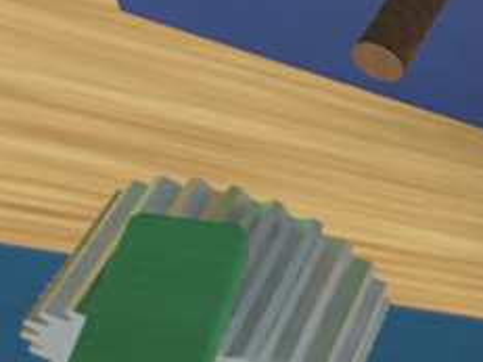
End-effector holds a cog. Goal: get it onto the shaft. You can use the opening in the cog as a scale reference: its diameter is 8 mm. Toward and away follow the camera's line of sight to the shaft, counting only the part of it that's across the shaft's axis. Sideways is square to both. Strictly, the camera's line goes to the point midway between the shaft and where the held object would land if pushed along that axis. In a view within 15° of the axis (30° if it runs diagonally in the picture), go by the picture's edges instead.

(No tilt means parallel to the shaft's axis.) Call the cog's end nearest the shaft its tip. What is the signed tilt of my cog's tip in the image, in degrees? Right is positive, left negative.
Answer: -4°
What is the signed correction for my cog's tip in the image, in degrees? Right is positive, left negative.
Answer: 4°
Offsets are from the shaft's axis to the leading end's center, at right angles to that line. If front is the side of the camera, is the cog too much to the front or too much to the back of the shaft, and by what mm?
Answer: Too much to the front, 1.2 mm.
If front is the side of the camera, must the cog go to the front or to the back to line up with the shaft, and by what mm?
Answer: To the back, 1.2 mm.
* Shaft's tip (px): [377, 62]
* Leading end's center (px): [252, 258]
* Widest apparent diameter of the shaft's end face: 57 px
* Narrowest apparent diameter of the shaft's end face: 31 px
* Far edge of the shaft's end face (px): [369, 75]
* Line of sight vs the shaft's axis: 56°
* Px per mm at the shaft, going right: 8.9
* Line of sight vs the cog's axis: 69°
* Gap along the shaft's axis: 26.6 mm
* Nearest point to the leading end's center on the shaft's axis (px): [250, 263]
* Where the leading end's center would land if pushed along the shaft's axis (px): [380, 57]
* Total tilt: 4°
